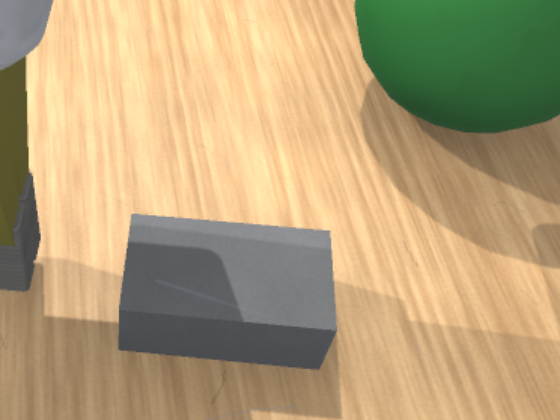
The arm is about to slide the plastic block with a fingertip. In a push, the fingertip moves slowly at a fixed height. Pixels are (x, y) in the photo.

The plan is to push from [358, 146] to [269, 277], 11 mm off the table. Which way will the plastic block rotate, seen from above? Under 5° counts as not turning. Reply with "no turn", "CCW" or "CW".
CW
